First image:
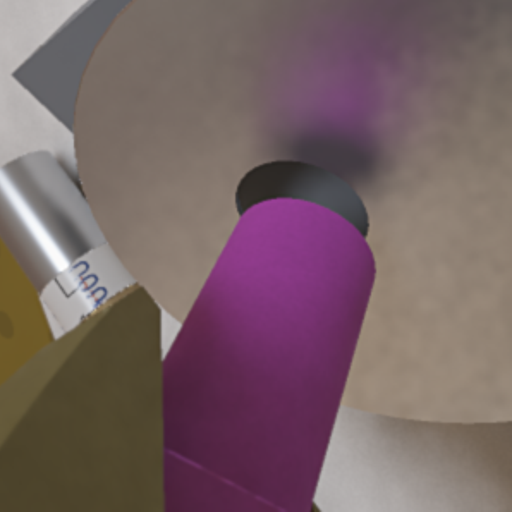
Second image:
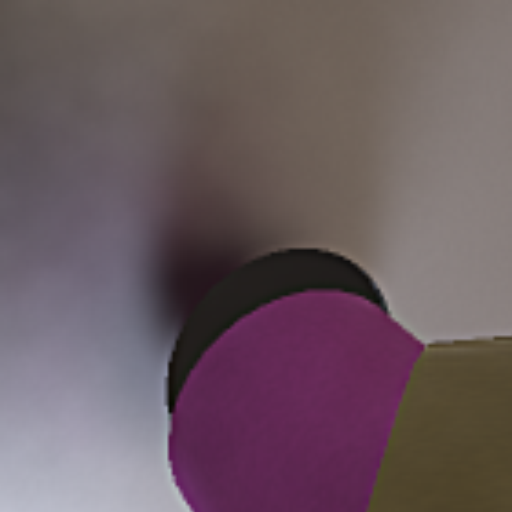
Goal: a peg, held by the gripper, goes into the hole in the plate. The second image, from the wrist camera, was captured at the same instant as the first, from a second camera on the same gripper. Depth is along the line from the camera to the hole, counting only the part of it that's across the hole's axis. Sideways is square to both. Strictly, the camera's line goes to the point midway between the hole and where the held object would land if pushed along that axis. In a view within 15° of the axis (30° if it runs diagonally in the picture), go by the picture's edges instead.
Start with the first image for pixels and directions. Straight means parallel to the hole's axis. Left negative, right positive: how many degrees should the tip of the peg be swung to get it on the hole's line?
-3°

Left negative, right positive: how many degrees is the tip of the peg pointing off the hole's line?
3°

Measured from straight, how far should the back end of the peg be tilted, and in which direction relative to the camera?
3°, away from the camera

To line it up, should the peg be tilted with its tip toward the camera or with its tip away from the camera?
Tilt it 3° with its tip toward the camera.

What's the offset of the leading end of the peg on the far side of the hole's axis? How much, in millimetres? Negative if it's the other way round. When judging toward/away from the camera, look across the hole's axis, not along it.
-1.9

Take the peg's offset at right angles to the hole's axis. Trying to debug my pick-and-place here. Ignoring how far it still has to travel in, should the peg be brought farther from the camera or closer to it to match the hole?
Farther
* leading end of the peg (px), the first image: [302, 257]
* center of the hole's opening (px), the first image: [300, 213]
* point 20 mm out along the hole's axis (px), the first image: [266, 309]
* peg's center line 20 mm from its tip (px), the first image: [260, 361]
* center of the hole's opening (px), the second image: [285, 364]
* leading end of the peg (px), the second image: [297, 412]
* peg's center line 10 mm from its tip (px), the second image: [346, 466]
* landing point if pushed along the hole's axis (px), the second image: [253, 371]
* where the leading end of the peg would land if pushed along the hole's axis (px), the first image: [317, 211]
